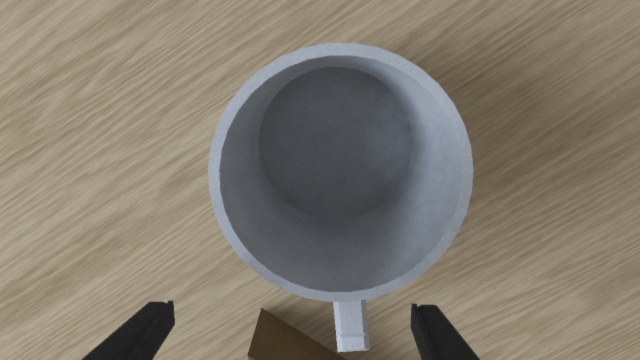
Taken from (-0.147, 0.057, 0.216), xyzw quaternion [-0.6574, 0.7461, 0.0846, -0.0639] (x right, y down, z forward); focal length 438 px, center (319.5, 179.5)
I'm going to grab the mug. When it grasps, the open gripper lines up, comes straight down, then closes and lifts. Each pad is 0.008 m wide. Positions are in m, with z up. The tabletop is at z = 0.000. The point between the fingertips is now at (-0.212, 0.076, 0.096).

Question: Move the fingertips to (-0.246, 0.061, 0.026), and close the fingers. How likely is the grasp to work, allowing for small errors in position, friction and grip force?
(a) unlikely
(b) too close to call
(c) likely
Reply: c

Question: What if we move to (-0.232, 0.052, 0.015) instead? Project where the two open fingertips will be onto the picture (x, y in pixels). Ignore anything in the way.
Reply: (288, 259) and (433, 261)
